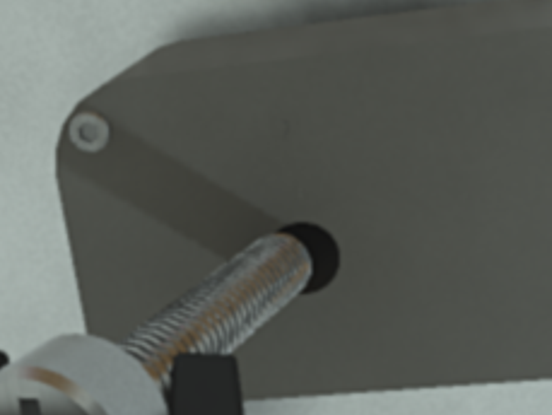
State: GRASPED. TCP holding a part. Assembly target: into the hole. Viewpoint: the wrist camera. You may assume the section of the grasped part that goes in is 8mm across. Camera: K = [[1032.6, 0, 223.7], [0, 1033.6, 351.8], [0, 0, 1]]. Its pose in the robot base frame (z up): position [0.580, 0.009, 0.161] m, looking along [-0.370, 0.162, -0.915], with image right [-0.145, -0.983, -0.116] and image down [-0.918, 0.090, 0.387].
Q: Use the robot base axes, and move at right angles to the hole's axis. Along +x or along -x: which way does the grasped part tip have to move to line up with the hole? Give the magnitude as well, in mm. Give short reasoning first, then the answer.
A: Move right ≈ 2.4 mm, along [-0.29, -0.96, 0.00]
Move to the far side ≈ -0.6 mm, along [-0.96, 0.29, 0.00]
x: 2.4 × -0.29 + -0.6 × -0.96 = -0.1 mm
So: -x, 0.1 mm

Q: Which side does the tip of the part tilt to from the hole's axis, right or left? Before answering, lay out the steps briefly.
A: Tip at [281, 263]
30 mm back along its center line: [170, 353]
If it were straight, that would be at [261, 359]
The difference has a component of 92.2 px left
At about 10.31 px/mm, that's 92.2 / 10.31 = 8.9 mm
Its rear end leans asin(8.9 / 30) = 17° that way, so its tip points right
So: Right

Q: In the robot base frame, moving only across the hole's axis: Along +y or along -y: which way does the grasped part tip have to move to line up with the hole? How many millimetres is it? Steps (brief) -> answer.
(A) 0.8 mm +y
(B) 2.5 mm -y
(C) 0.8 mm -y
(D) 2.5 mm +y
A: Move right ≈ 2.4 mm, along [-0.29, -0.96, 0.00]
Move to the far side ≈ -0.6 mm, along [-0.96, 0.29, 0.00]
y: 2.4 × -0.96 + -0.6 × 0.29 = -2.5 mm
So: B

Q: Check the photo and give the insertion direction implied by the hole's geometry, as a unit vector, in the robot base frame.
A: [0.00, 0.00, -1.00]

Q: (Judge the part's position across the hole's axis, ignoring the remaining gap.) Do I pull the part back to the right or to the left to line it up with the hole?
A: right

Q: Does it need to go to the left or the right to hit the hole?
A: right

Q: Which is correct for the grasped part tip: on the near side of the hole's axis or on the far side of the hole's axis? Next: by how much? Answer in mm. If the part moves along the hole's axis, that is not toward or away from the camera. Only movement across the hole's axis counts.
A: Far side, 0.6 mm

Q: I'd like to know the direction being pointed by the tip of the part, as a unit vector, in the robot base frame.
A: [-0.03, -0.30, -0.95]

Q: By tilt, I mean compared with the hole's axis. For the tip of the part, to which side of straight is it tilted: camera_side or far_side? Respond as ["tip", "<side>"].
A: ["tip", "camera_side"]

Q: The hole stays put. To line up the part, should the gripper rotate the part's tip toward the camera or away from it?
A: Rotate the tip 3° away from the camera.

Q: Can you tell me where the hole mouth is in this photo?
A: [302, 258]

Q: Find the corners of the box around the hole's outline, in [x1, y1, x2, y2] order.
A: [264, 221, 340, 294]

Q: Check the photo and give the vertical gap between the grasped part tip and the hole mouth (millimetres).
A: 1.2 mm

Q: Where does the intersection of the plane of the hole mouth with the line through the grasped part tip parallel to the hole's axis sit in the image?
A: [282, 260]
